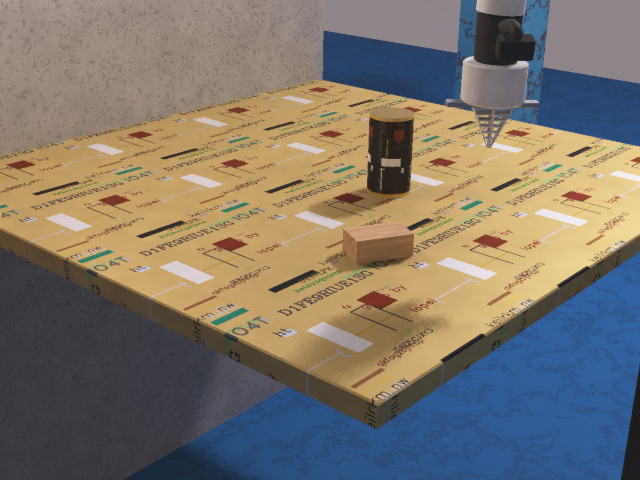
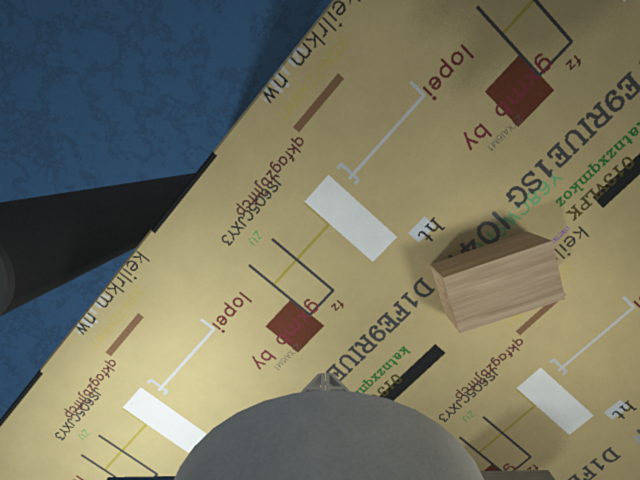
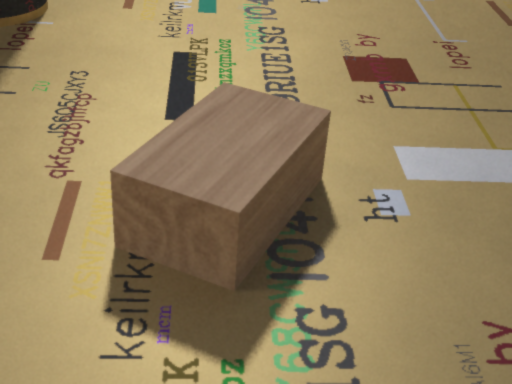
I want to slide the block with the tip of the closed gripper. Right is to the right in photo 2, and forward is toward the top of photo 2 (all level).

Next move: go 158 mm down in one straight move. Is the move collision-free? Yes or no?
No
